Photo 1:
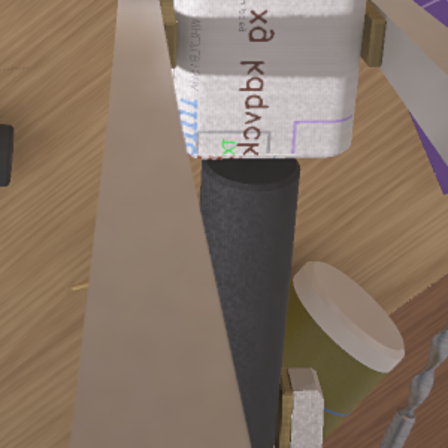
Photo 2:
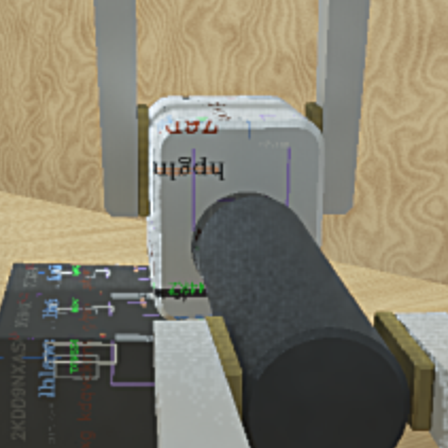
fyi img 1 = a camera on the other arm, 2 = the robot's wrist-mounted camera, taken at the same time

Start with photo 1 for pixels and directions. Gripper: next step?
Shift the grasped component 2.1 mm to the far side. Then slide it straight in.
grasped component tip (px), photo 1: (250, 160)
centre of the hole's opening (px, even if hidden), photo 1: (252, 102)
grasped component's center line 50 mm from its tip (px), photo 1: (237, 354)
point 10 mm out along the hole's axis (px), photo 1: (250, 145)
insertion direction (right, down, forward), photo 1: [0.00, -0.93, -0.36]
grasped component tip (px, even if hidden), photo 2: (253, 250)
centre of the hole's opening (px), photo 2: (245, 245)
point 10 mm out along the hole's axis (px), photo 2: (251, 258)
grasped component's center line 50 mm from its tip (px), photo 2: (292, 336)
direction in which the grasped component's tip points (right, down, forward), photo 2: [-0.04, -0.32, 0.95]
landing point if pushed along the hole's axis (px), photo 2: (245, 235)
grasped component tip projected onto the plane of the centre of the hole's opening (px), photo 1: (254, 106)
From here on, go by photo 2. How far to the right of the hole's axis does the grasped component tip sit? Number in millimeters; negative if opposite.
-0.1
